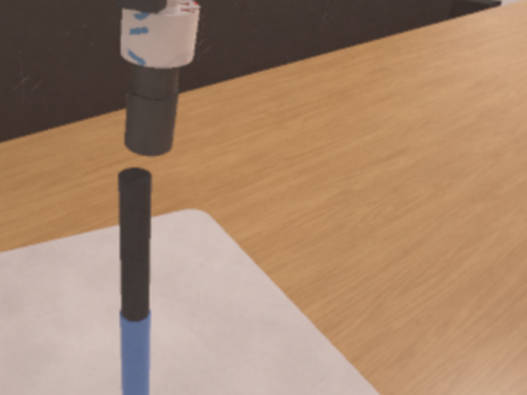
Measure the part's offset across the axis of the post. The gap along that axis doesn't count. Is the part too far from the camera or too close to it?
Too far from the camera, by 9.5 mm.

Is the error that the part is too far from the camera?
Yes

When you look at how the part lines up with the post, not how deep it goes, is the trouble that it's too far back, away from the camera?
Yes

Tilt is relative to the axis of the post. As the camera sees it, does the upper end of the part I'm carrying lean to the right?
Yes

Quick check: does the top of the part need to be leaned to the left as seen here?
Yes.

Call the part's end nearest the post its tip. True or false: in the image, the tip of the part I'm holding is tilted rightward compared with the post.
False

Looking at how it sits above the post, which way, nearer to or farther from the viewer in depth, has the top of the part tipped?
Toward the viewer

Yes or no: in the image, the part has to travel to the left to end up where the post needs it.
Yes

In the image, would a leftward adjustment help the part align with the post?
Yes

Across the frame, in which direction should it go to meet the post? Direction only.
left
